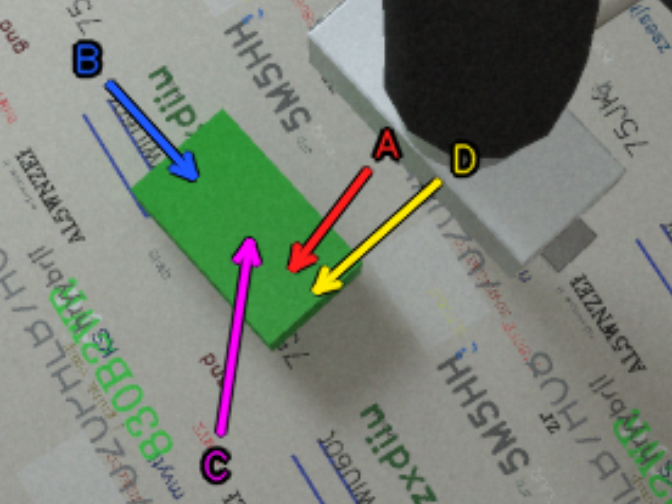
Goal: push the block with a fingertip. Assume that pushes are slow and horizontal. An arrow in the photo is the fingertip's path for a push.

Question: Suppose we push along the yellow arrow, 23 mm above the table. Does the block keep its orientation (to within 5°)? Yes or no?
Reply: No
